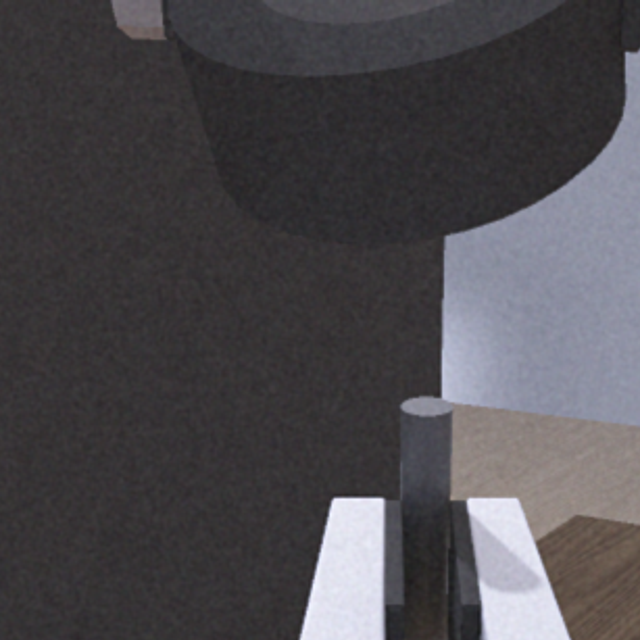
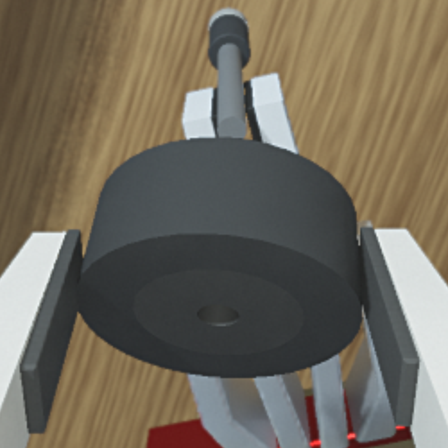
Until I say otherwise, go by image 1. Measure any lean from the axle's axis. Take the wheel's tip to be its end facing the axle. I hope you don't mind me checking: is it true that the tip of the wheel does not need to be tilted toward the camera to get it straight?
No
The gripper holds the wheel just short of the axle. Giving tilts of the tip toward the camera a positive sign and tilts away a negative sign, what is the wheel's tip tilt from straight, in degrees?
-21°
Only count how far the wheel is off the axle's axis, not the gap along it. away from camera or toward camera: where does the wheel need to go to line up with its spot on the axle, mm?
away from camera, 1.3 mm
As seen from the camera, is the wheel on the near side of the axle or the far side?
near
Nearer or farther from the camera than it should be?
nearer
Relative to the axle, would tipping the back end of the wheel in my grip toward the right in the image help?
Yes
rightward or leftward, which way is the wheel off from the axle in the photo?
leftward
